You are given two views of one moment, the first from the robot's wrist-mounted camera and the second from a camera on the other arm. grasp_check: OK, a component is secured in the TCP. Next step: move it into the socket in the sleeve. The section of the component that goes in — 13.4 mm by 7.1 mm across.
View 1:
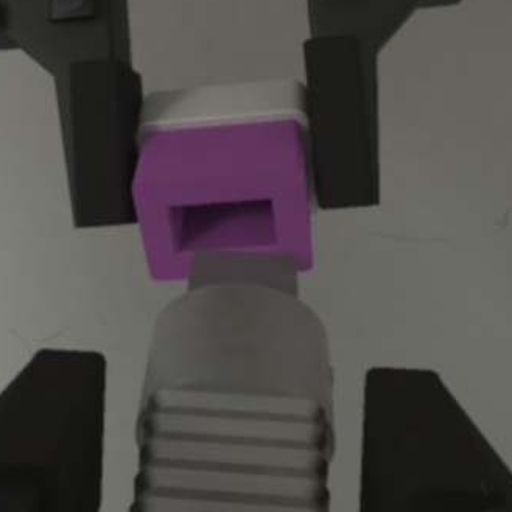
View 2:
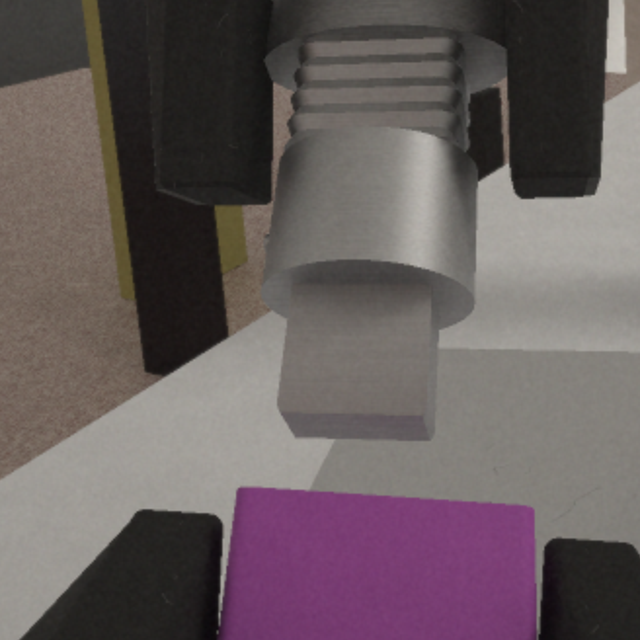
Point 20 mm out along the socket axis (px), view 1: [216, 330]
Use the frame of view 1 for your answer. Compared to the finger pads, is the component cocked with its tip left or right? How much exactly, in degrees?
Right, 1°
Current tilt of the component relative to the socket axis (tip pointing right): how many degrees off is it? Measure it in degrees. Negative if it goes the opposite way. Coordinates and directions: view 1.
1
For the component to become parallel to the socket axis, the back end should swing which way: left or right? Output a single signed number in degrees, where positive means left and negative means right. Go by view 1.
-1
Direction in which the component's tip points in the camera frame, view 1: [0.07, -0.43, 0.90]
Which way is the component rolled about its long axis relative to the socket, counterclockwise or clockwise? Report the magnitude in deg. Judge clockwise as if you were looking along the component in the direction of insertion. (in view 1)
Clockwise, 9°
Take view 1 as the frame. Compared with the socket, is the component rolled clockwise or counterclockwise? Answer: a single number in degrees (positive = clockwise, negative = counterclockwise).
9
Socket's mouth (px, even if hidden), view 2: [383, 525]
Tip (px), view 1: [243, 272]
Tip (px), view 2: [356, 427]
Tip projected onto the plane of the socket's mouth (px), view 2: [349, 526]
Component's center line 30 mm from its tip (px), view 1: [233, 465]
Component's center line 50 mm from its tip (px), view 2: [391, 3]
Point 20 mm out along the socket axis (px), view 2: [395, 310]
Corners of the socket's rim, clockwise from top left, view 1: [169, 208], [271, 200], [277, 246], [178, 253]
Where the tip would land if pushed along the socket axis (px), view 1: [245, 231]
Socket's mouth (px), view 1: [223, 227]
